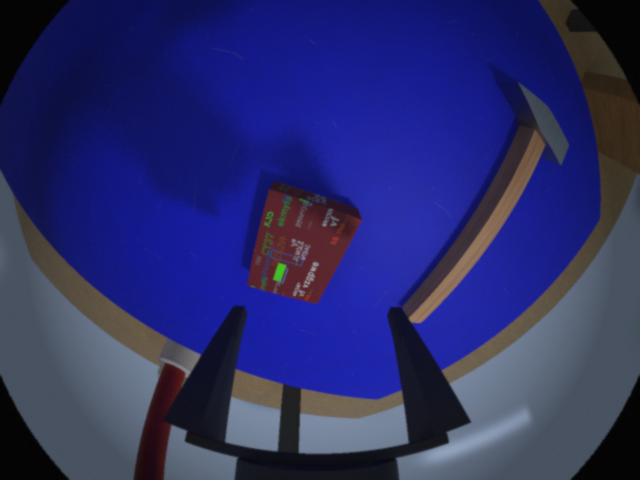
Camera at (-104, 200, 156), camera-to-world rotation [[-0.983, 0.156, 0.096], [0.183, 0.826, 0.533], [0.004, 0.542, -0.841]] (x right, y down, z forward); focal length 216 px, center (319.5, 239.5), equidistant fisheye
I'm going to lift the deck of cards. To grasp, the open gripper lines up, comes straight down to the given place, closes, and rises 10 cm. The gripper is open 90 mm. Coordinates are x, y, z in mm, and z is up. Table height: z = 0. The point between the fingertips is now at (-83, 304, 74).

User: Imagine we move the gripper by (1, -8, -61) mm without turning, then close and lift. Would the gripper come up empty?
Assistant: Yes

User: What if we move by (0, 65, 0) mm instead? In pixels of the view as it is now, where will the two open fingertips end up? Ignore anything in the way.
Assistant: (278, 356) and (384, 355)

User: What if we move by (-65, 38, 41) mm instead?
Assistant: (361, 387) and (479, 362)

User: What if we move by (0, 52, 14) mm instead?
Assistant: (271, 365) and (388, 363)

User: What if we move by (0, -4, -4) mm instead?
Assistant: (244, 301) and (387, 302)

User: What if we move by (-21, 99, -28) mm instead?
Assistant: (311, 345) and (396, 341)

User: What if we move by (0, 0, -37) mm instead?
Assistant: (257, 272) and (377, 273)

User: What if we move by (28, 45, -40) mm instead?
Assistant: (248, 308) and (346, 311)
